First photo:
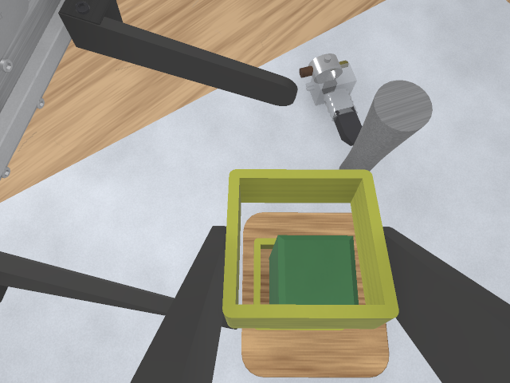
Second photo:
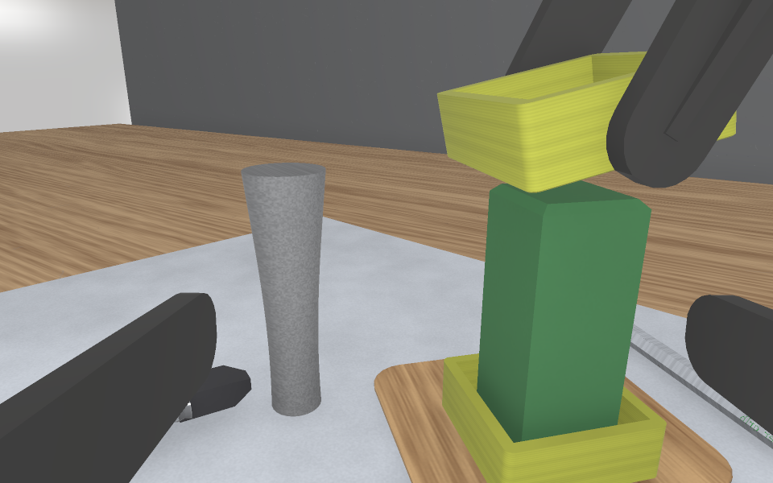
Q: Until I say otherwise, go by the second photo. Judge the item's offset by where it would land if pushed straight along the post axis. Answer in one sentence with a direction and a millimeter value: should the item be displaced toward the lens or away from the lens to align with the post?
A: It should be displaced 8.7 mm away from the lens.
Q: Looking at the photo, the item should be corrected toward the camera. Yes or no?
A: No
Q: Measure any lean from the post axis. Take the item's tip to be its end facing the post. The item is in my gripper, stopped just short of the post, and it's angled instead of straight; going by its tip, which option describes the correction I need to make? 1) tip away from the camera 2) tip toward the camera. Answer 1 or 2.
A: 2
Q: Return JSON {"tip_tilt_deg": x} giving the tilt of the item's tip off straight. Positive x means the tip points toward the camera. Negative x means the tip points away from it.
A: {"tip_tilt_deg": -7}
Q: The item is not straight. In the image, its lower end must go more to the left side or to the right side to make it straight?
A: left
